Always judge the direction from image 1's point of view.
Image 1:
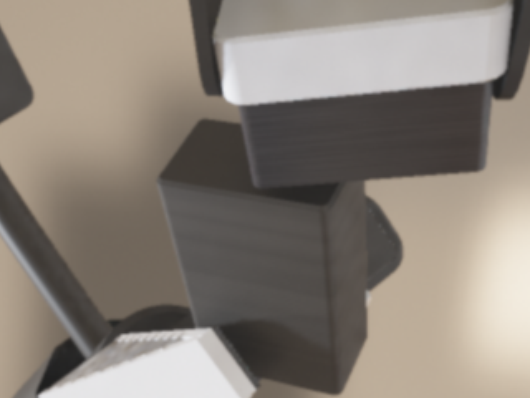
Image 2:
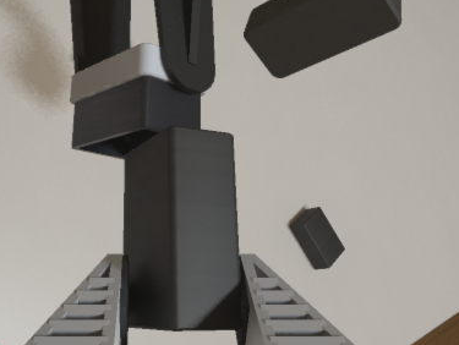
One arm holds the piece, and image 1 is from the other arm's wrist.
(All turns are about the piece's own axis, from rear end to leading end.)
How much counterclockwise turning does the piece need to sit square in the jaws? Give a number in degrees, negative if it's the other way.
-24
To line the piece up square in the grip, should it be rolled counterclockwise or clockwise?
Clockwise
